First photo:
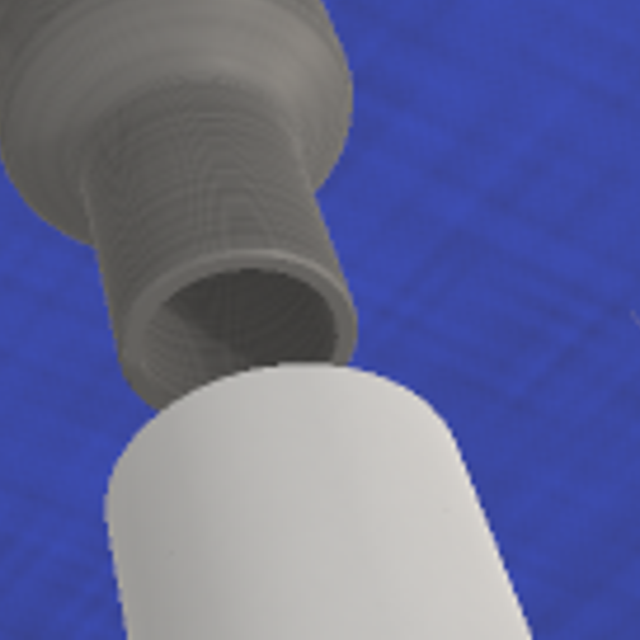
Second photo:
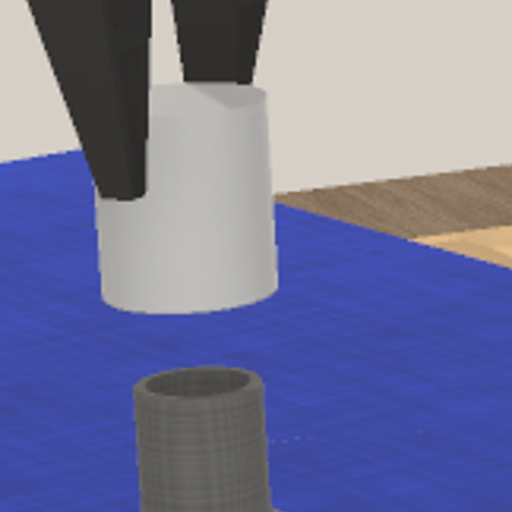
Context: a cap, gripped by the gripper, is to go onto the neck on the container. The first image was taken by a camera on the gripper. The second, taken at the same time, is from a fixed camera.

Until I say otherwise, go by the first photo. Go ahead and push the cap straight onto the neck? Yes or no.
Yes. It's lined up and straight, so push it straight on.
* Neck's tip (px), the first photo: (238, 344)
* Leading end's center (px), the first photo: (281, 491)
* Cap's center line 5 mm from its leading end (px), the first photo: (302, 565)
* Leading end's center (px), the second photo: (190, 293)
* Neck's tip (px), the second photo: (197, 382)
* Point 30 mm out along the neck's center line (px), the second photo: (182, 146)
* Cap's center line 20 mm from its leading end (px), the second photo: (179, 135)
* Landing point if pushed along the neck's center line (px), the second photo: (196, 382)
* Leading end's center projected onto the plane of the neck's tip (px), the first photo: (239, 341)
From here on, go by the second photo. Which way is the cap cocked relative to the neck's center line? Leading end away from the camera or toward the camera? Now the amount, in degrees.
0 deg
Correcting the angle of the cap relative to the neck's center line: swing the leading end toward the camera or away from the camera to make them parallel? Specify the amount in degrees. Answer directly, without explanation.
0 deg
